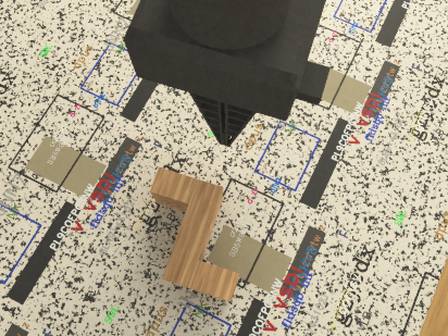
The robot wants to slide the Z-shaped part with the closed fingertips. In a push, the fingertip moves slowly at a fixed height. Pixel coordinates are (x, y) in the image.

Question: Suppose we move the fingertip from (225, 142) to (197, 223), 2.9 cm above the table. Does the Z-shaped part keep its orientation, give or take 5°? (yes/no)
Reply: yes
